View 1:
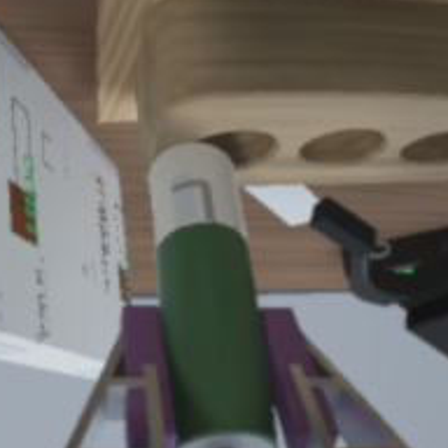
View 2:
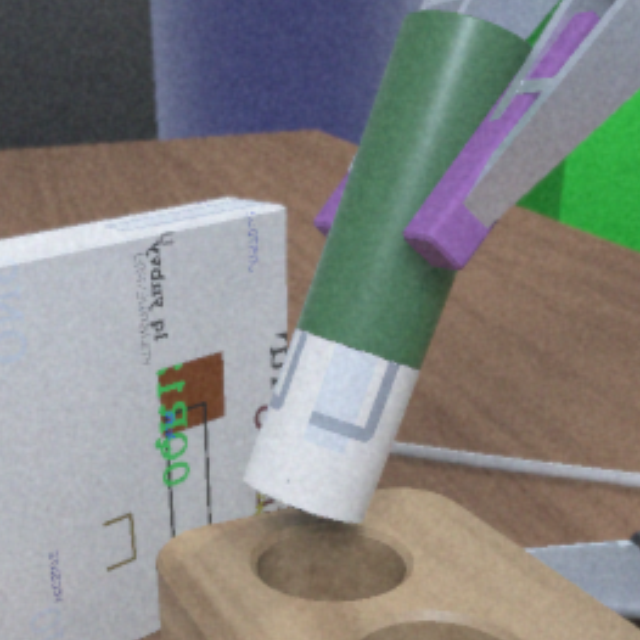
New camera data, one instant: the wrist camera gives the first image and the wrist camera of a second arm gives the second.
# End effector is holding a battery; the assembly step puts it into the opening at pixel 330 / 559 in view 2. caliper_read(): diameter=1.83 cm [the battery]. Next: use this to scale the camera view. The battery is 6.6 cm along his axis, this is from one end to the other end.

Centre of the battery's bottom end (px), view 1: (191, 173)
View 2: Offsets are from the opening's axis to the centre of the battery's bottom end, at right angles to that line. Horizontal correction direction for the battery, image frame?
right
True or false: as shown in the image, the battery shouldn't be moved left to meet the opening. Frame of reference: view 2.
True
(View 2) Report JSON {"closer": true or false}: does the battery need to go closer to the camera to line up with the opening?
{"closer": true}
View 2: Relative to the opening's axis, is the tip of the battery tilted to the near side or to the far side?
Near side
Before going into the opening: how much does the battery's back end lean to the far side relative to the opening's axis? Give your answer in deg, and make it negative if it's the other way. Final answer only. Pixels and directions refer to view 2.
16
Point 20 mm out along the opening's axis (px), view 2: (333, 424)
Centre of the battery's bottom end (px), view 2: (302, 501)
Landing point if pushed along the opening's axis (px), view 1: (188, 154)
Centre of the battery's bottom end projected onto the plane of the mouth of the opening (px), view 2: (302, 530)
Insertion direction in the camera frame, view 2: [0.05, 0.89, 0.45]
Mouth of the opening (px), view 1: (230, 152)
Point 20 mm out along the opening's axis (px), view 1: (244, 238)
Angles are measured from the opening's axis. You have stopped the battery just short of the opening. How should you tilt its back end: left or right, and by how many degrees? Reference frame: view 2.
Left, 19°
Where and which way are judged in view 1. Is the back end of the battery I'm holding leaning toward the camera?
Yes.
